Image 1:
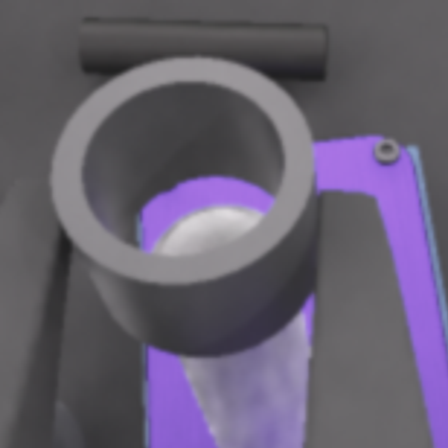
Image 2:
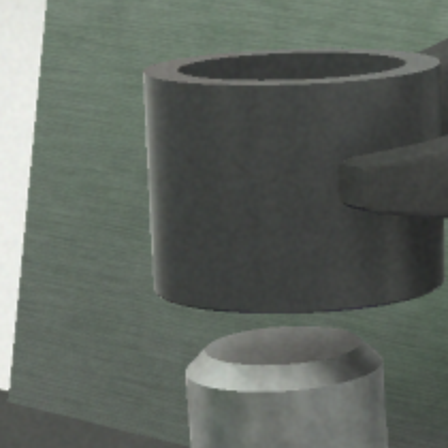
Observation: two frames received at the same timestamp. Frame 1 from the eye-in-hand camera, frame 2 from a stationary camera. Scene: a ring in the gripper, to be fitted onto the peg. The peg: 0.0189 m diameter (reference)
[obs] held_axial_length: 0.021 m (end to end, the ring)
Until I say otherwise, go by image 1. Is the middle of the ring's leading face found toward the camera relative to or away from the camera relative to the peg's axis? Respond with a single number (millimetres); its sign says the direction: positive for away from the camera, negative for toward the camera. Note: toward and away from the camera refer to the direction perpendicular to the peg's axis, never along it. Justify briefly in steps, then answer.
Image 1: leading end at x=209, y=253, peg at x=218, y=259
Image 2: leading end at x=299, y=285, peg at x=282, y=345
Let g be the gap along the axis, d the offset away from image 1's camera, and s the offset to the right in image 1
s ≈ -0.8 mm
In image 1 it looks 1.0 mm out along the axis: 0.5 g + 0.87 d = 1.0
In image 2 it looks 5.6 mm out along the axis: 0.97 g - 0.17 d + 0.17 s = 5.6
Solving: g = 5.6 mm, d = -2.0 mm
Final answer: -2.0
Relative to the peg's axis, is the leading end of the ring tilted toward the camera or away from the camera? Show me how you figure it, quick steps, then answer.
If it were straight, the ring would be seen about 30° from end-on
It's seen about 28° from end-on
Its rear end leans 30 - 28 = 2° toward the camera, so its leading end points away from the camera
Final answer: away
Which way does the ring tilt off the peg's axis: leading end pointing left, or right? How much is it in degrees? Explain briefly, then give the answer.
Leading end at x=209, y=253
20 mm back along its center line: x=184, y=168
If it were straight, that would be at x=181, y=161
The difference has a component of 1.0 px right
At about 9.52 px/mm, that's 1.0 / 9.52 = 0.1 mm
Its rear end leans asin(0.1 / 20) = 0° that way
Final answer: 0°
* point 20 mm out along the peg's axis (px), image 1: x=192, y=173
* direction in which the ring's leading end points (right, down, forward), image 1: [0.01, 0.44, 0.90]
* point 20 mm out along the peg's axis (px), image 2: x=269, y=137
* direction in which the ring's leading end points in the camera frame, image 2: [0.03, 0.96, 0.28]
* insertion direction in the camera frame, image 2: [0.05, 0.95, 0.31]
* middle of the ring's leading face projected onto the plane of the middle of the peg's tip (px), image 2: x=303, y=341
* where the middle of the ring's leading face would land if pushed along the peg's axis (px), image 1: x=216, y=274
